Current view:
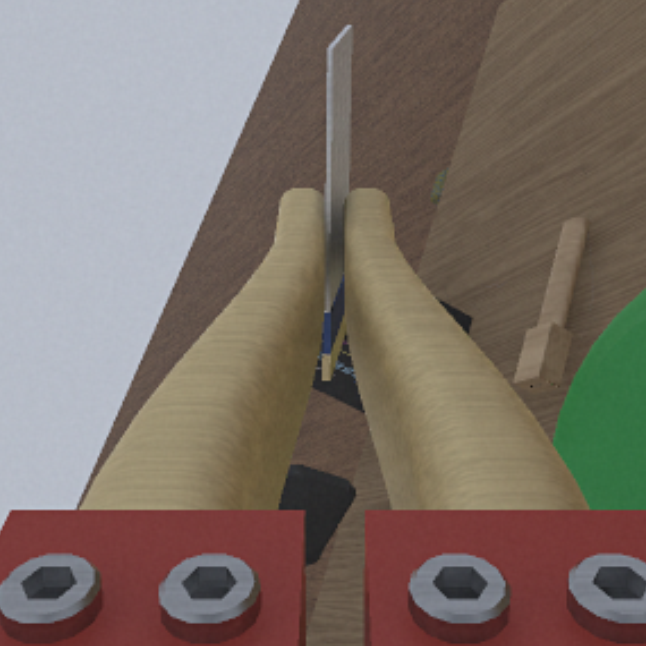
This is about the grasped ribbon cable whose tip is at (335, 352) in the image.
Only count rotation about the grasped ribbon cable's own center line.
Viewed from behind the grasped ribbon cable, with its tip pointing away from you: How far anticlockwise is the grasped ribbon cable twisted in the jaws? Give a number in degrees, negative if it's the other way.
-9
